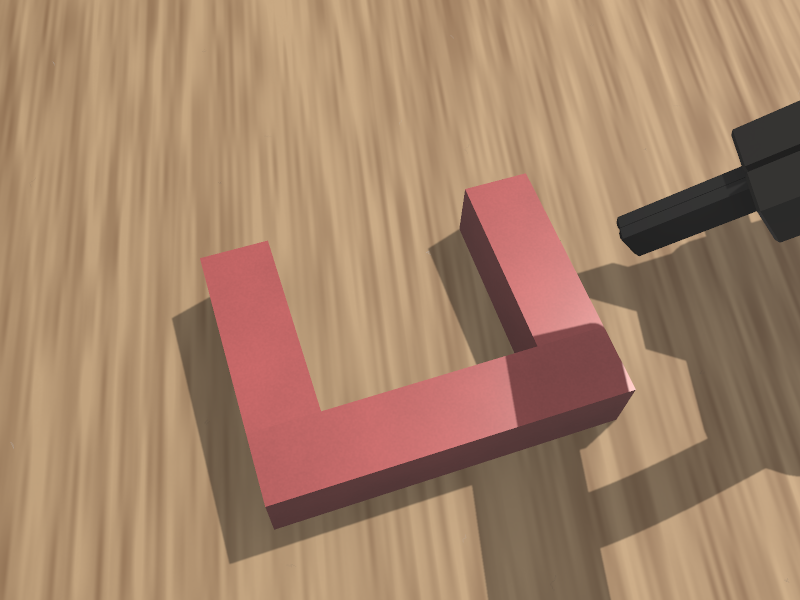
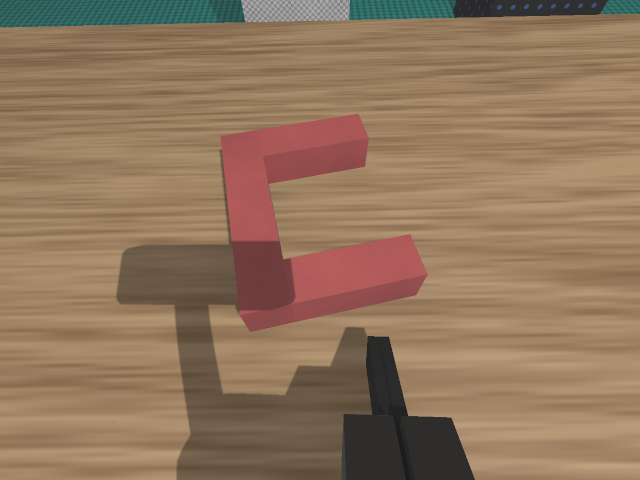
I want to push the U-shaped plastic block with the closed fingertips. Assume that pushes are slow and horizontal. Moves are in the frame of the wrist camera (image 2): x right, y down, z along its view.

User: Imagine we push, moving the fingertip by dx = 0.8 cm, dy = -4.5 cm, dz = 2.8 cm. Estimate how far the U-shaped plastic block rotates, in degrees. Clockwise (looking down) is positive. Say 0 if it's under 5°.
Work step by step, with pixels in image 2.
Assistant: The push goes from (376, 348) to (384, 239).
In image 2, it goes mostly up.
The center of mass is at (294, 212). Projected to the push's height, it's at (294, 207).
The push's line passes right of the center of mass.
Pushing up, right of the center of mass, turns it counterclockwise.
Answer: -17
